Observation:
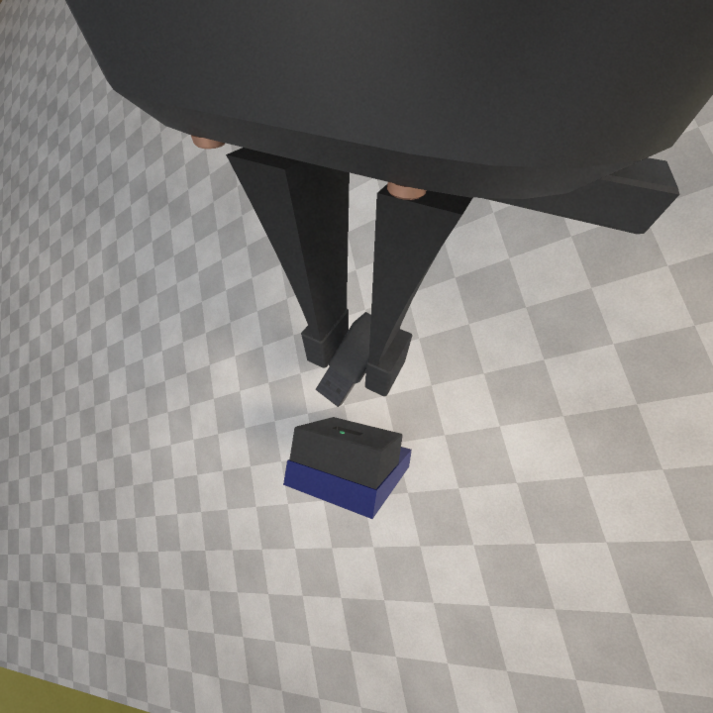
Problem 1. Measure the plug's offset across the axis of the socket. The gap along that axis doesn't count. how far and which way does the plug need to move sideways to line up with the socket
10.0 mm right
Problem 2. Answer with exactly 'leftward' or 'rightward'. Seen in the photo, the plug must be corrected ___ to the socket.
rightward
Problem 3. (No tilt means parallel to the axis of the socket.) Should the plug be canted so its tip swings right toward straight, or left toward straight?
Right
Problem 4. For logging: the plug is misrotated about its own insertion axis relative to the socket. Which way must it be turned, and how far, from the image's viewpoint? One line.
clockwise 7 degrees
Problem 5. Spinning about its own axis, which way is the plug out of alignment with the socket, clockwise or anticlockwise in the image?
It's out anticlockwise.
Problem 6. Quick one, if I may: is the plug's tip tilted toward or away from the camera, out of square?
Away
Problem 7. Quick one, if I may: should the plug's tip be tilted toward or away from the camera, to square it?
Toward
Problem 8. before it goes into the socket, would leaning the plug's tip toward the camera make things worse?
no
